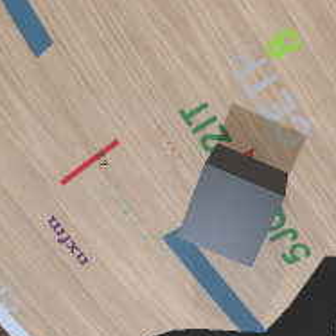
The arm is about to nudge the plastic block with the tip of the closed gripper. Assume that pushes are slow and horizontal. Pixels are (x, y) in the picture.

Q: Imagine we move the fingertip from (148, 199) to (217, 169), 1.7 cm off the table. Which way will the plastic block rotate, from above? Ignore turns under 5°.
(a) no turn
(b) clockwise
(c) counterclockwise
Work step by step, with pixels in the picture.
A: In the picture, it goes mostly right.
The center of mass is at (233, 204).
The push's line passes above the center of mass.
Pushing right, above the center of mass, turns it clockwise.
Answer: b
